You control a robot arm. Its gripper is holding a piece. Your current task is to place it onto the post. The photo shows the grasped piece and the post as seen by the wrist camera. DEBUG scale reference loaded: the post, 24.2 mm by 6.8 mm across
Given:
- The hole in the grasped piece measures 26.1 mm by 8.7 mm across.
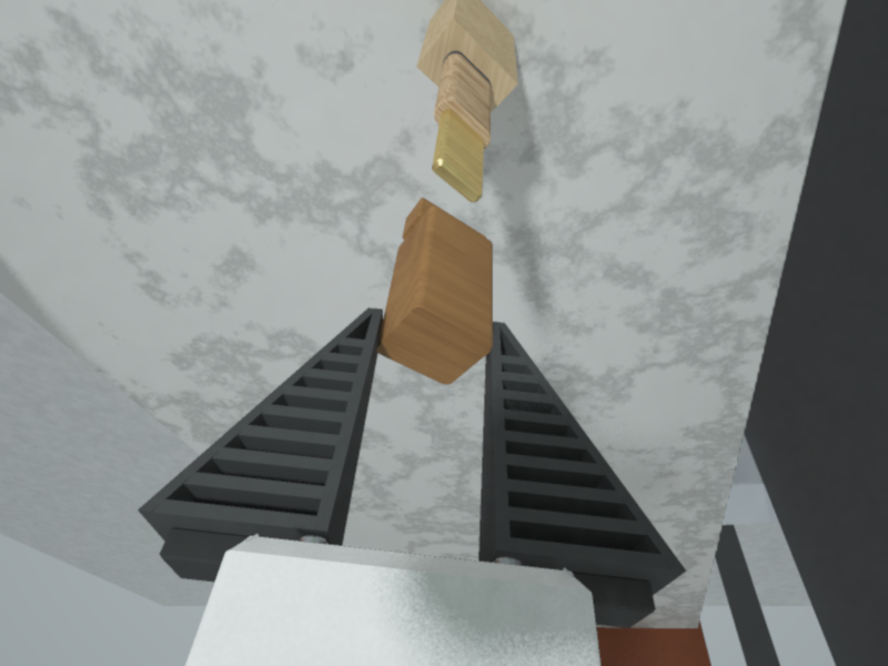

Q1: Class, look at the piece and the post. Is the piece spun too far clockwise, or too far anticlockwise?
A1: anticlockwise
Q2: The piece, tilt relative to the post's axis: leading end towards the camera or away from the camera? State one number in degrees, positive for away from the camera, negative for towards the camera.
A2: 0
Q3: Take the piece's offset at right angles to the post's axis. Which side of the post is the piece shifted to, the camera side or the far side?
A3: The far side, 3 mm.
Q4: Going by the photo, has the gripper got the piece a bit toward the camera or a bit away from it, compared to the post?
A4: A bit away from the camera, 3 mm.
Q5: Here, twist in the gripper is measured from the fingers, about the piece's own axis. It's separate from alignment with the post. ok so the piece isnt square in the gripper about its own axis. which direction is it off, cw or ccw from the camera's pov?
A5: cw
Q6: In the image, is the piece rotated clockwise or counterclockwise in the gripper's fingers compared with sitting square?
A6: clockwise
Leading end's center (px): (446, 228)
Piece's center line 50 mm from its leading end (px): (436, 324)
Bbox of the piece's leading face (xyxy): [405, 196, 487, 257]
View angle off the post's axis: 30°
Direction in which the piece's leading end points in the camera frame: [0.08, -0.73, 0.68]
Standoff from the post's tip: 26 mm
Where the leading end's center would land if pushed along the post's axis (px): (450, 190)
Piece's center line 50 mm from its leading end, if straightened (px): (436, 324)
